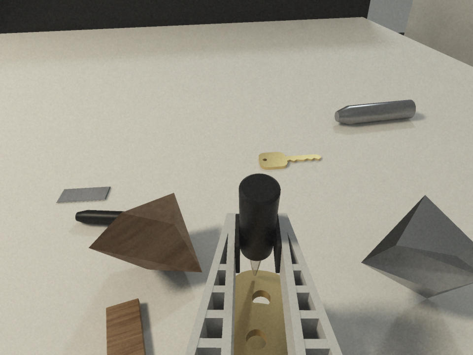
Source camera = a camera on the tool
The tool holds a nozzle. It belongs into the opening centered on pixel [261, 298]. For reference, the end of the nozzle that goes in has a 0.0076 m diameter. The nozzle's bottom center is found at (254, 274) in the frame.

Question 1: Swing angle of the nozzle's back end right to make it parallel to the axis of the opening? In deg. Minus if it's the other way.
-1.3
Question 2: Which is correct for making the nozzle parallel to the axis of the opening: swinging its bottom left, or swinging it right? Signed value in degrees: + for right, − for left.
1.3
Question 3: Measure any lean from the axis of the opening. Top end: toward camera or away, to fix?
away
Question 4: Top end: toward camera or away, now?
toward
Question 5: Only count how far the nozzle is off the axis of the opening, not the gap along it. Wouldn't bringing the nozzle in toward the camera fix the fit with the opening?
Yes
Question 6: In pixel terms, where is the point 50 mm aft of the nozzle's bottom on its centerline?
(258, 215)
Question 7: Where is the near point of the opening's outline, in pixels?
(261, 306)
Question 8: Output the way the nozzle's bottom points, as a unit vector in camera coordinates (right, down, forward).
[0.02, 0.64, 0.77]
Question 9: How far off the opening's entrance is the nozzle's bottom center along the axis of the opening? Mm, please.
2.0 mm
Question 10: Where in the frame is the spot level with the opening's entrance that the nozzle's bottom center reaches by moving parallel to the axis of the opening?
(254, 277)
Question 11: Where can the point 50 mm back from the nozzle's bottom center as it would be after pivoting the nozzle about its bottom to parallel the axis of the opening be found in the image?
(255, 190)
